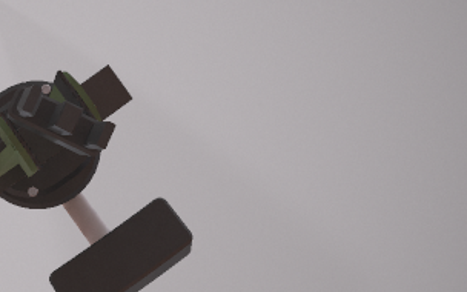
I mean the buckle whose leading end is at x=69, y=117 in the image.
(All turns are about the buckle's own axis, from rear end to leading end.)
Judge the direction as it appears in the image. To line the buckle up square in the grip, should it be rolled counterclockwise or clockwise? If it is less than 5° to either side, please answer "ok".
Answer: clockwise

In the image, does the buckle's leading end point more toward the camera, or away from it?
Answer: toward

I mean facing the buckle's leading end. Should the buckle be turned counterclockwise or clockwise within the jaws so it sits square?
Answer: clockwise

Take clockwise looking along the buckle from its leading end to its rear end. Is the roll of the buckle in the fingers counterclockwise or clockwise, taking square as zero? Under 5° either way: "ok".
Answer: counterclockwise
